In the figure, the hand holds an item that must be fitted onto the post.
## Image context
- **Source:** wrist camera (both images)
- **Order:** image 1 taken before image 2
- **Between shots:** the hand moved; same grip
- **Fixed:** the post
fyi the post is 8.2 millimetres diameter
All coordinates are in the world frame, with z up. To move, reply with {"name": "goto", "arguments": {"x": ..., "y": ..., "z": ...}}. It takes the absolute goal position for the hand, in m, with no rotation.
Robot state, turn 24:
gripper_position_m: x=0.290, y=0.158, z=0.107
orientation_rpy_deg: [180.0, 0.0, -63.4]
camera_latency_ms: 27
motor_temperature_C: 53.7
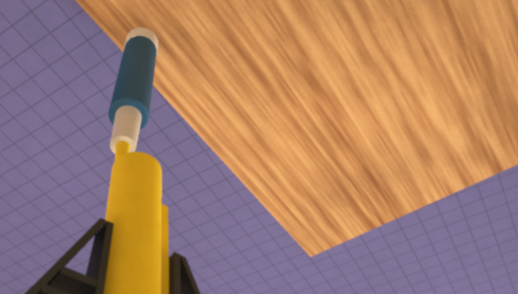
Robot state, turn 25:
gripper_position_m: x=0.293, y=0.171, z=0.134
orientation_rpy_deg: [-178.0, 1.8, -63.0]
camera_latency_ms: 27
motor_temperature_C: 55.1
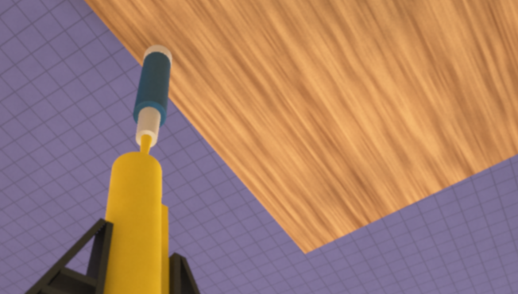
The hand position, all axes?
x=0.293, y=0.171, z=0.134
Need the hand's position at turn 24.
x=0.290, y=0.158, z=0.107
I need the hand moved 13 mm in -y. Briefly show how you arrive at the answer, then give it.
Now at x=0.293, y=0.171, z=0.134
Move by x=0.000, y=-0.013, z=0.000
x: 0.293 + 0.000 = 0.293
y: 0.171 - 0.013 = 0.158
z: 0.134 + 0.000 = 0.134
Answer: {"name": "goto", "arguments": {"x": 0.293, "y": 0.158, "z": 0.134}}
